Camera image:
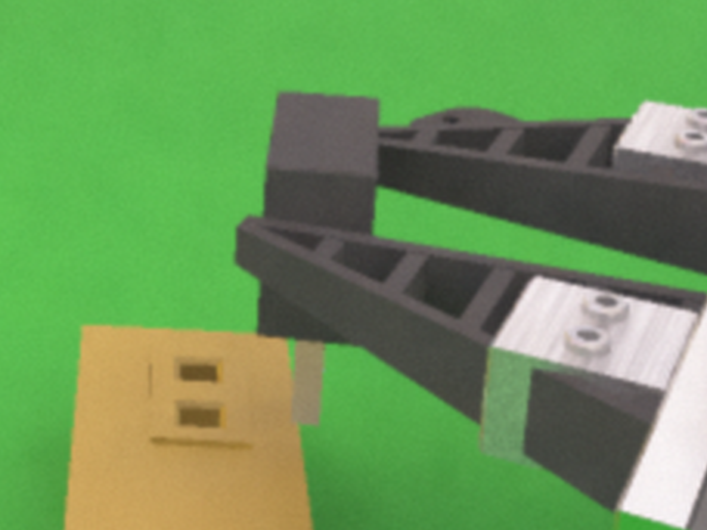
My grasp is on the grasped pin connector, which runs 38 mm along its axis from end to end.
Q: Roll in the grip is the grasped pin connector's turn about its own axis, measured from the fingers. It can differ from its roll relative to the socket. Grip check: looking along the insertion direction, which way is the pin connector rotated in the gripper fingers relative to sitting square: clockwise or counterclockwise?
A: Counterclockwise

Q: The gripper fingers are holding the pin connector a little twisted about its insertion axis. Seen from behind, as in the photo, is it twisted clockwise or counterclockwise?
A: Counterclockwise

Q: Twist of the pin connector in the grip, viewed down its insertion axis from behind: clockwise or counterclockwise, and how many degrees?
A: Counterclockwise 18°

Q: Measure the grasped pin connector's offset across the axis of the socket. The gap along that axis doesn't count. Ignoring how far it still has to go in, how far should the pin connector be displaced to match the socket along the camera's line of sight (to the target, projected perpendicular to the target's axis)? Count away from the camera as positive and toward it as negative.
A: +2.9 mm

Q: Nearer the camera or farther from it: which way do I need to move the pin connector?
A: Farther from it.

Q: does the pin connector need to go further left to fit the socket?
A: yes

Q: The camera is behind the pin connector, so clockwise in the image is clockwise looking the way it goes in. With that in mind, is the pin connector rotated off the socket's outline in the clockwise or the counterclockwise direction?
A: It's rotated off in the clockwise direction.
